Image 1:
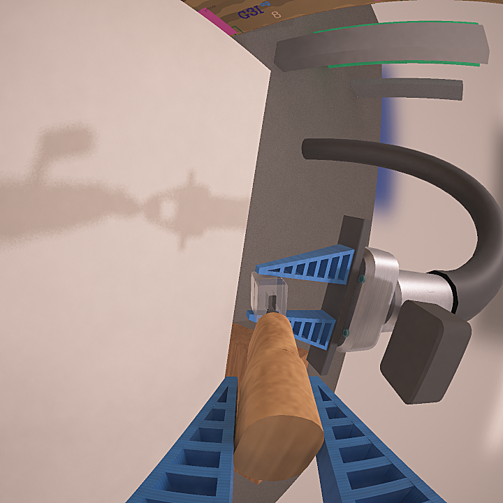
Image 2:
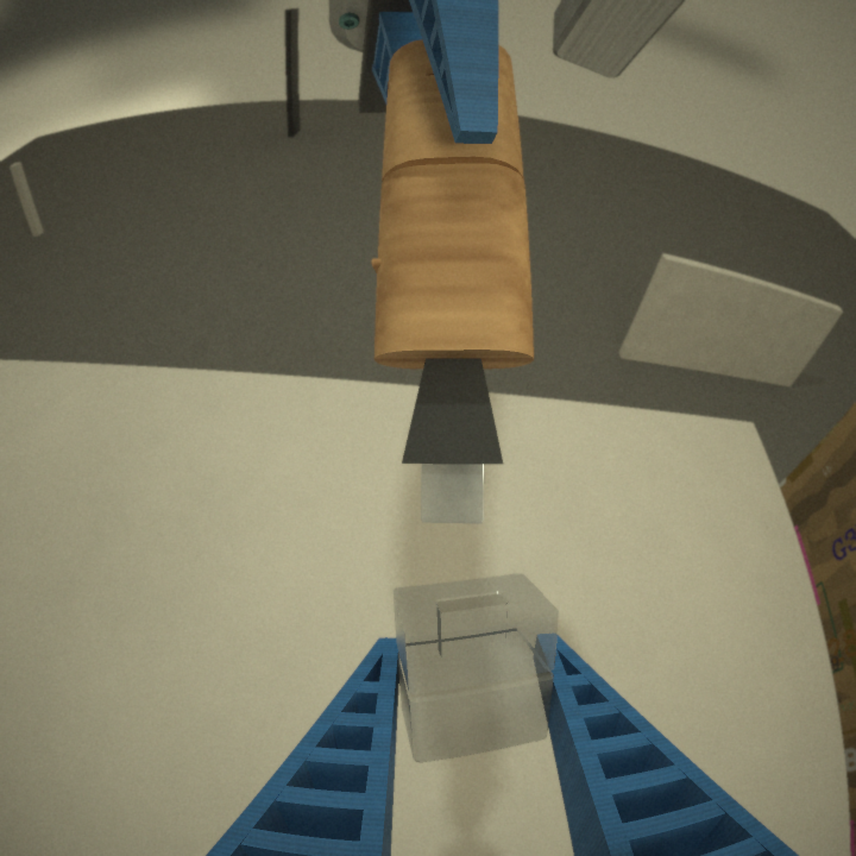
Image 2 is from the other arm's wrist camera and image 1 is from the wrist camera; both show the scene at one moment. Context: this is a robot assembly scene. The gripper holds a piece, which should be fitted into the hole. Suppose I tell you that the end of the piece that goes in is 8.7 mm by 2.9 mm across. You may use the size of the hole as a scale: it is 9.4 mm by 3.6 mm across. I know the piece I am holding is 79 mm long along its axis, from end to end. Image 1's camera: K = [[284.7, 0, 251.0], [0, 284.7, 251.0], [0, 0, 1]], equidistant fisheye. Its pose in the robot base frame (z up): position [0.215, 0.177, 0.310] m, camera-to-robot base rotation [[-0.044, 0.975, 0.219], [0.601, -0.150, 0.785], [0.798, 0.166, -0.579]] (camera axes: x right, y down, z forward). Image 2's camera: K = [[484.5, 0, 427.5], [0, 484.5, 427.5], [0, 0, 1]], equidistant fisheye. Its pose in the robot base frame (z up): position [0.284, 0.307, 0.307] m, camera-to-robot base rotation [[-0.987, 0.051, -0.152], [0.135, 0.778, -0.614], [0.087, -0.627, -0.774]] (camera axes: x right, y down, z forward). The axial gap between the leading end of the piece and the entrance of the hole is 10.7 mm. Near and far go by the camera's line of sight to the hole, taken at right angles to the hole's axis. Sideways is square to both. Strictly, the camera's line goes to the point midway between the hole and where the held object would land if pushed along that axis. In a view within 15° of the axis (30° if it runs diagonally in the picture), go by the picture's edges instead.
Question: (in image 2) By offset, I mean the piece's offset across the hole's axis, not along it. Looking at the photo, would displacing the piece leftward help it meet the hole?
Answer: No
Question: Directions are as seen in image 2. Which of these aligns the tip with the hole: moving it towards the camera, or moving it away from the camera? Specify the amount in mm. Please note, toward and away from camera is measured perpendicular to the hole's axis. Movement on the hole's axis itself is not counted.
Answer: 4 mm towards
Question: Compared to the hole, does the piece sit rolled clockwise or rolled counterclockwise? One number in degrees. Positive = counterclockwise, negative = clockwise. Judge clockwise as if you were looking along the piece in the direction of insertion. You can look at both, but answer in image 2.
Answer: -16
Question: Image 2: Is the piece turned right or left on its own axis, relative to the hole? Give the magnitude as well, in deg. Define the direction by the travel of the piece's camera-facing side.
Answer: 16° left
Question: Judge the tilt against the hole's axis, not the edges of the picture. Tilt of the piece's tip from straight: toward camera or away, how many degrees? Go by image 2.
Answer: Toward, 10°
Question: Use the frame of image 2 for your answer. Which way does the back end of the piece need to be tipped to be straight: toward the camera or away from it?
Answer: The back end needs to be tipped toward the camera.
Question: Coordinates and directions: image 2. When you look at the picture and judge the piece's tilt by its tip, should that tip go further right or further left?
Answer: The tip should go further right.
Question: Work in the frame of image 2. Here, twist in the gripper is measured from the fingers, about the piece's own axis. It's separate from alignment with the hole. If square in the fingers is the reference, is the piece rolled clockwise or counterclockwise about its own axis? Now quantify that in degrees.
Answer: 16° clockwise
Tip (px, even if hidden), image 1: (267,317)
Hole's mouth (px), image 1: (272,304)
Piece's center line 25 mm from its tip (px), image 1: (269,342)
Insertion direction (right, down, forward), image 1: [-0.14, -0.22, 0.97]
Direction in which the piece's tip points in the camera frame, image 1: [0.03, -0.15, 0.99]
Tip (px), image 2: (452,521)
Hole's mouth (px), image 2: (471,601)
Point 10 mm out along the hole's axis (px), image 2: (471,534)
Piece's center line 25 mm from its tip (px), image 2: (453,345)
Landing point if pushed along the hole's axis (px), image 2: (453,590)
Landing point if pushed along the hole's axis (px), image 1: (263,307)
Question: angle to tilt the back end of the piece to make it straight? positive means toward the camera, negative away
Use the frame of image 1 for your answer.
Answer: -8°
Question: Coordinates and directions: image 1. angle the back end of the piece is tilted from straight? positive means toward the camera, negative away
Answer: +8°
